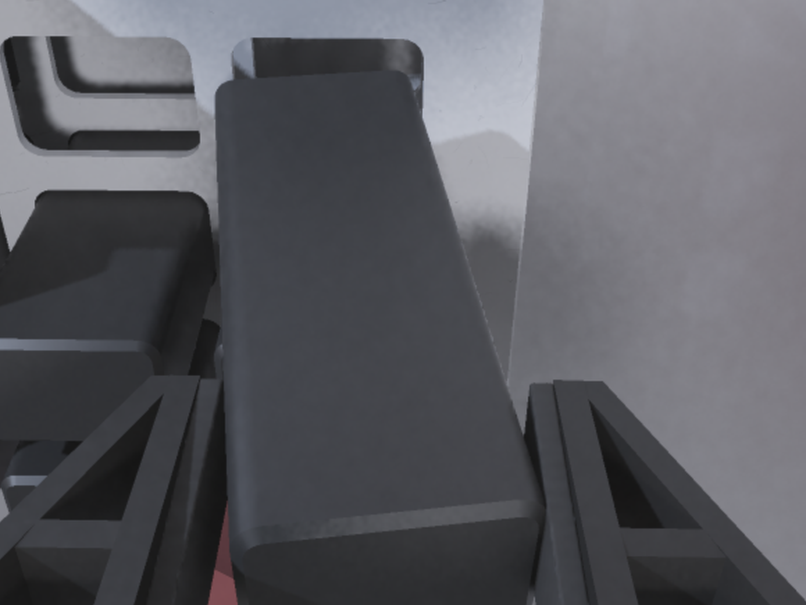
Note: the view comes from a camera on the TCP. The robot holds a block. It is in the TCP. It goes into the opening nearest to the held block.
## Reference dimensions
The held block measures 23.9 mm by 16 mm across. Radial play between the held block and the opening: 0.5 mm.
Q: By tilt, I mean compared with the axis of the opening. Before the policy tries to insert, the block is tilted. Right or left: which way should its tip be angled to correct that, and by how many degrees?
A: Right, 9.4 degrees

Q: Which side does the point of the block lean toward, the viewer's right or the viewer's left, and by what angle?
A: The viewer's left, 9.4°

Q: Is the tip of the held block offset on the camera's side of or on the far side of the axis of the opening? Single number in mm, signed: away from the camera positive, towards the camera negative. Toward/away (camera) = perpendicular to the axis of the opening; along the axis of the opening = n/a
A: -0.2

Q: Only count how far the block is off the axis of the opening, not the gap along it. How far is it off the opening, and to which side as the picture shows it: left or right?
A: 1.2 mm to the left

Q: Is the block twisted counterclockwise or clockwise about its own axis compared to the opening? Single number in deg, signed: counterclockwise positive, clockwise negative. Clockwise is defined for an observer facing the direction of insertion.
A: 0.0

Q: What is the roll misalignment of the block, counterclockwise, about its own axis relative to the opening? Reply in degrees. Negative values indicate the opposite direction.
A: 0.0

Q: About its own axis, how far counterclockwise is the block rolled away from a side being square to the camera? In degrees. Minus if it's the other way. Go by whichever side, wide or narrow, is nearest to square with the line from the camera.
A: -6.1

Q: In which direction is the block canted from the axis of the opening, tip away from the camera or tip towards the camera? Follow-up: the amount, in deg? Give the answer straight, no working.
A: towards, 2.7°

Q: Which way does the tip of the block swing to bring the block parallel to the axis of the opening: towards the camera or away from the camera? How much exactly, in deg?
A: away, 2.7°
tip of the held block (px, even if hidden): [315, 130]
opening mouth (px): [328, 100]
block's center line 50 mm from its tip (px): [363, 415]
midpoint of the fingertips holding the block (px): [376, 424]
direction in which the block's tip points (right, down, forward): [-0.13, -0.68, 0.73]
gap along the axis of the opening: 9.5 mm
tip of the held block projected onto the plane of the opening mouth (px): [320, 97]
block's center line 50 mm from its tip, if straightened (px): [275, 388]
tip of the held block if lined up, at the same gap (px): [324, 133]
